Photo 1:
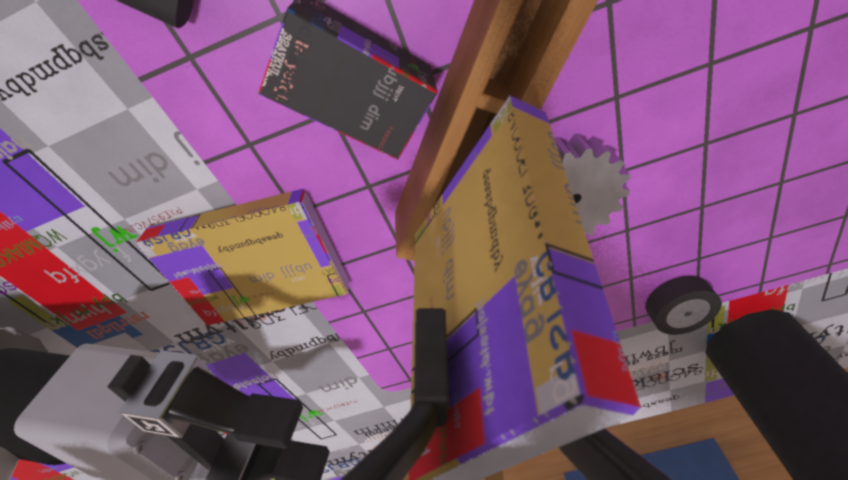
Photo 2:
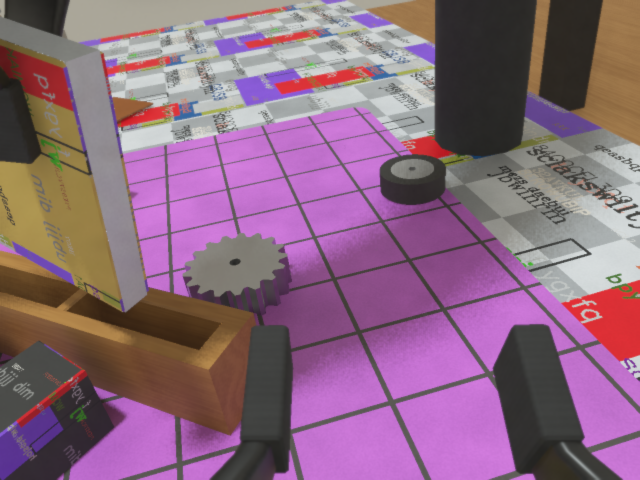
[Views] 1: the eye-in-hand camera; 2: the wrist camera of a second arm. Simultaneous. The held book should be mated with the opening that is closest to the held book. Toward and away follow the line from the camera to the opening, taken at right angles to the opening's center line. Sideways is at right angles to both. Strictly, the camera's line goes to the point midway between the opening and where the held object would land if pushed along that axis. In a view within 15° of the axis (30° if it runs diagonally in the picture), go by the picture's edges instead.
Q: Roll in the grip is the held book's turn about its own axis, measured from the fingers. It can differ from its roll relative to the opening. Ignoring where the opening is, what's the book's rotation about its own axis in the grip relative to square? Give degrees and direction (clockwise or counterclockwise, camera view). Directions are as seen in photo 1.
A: 26° clockwise
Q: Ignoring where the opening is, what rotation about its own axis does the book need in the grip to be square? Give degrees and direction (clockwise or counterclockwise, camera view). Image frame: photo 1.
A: 26° counterclockwise
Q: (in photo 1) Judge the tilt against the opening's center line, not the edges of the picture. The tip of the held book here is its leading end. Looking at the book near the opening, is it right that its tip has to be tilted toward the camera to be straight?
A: No
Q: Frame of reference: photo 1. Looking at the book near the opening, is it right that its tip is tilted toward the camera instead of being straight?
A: Yes
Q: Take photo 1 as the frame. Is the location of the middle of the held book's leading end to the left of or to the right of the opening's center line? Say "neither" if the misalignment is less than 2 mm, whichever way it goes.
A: right
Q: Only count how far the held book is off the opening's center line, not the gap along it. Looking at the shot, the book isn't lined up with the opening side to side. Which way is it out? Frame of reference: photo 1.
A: Right
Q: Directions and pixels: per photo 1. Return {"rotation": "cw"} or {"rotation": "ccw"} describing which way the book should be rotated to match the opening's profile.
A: {"rotation": "ccw"}
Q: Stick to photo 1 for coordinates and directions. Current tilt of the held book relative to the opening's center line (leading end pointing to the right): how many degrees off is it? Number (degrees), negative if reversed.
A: 7
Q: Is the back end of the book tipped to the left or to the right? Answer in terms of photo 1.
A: left
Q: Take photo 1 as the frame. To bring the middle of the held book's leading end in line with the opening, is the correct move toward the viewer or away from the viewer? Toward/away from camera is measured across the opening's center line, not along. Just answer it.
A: away
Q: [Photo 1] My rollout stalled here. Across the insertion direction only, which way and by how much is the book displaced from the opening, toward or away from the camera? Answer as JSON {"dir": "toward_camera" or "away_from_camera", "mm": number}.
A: {"dir": "toward_camera", "mm": 17}
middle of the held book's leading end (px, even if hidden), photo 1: (471, 179)
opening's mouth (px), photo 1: (460, 188)
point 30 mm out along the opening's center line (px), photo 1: (472, 236)
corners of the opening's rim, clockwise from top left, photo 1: (477, 108), (512, 119), (447, 252), (417, 245)
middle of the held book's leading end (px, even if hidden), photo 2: (71, 267)
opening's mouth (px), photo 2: (140, 315)
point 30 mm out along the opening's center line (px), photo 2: (113, 248)
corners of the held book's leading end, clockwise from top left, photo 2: (2, 243), (25, 229), (146, 293), (124, 311)
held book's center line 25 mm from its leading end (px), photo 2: (53, 209)
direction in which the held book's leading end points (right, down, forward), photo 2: [-0.07, 0.77, 0.64]
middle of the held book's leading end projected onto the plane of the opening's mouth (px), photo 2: (94, 317)
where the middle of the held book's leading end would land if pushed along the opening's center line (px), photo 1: (461, 146)
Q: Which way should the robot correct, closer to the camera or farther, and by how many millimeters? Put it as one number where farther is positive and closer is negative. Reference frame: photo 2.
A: -10 mm
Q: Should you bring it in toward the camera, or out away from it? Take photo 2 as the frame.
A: In toward the camera
